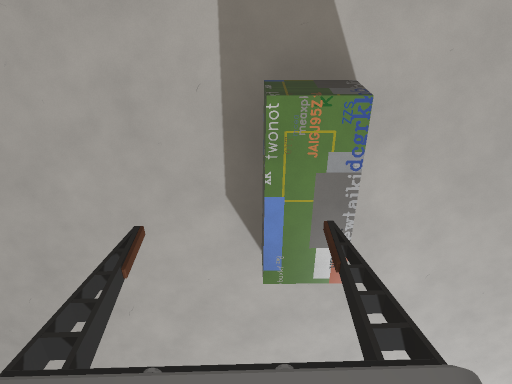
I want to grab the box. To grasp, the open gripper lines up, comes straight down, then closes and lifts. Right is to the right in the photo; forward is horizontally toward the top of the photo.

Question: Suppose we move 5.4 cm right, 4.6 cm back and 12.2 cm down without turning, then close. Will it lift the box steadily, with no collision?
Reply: Yes

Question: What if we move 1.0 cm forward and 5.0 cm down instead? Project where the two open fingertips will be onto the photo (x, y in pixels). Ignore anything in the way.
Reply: (163, 167) and (310, 163)

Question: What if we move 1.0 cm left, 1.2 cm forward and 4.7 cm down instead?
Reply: (145, 166) and (294, 162)
